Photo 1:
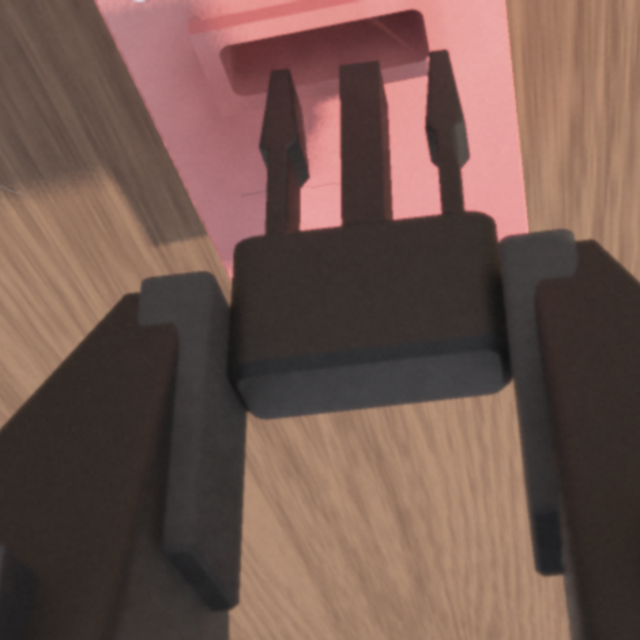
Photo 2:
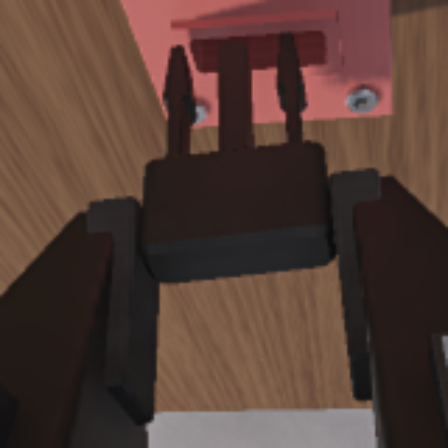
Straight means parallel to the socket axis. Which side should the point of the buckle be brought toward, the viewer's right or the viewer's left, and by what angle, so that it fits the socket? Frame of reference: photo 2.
The viewer's right, 5°
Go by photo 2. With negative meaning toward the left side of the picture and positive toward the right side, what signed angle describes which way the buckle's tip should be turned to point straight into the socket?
+5°
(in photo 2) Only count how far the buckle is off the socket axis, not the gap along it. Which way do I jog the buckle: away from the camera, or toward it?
away
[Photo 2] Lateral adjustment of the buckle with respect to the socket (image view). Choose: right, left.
Right
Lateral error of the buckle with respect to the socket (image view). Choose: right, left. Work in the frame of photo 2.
Left
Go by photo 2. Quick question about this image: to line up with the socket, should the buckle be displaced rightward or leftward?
It should be displaced rightward.
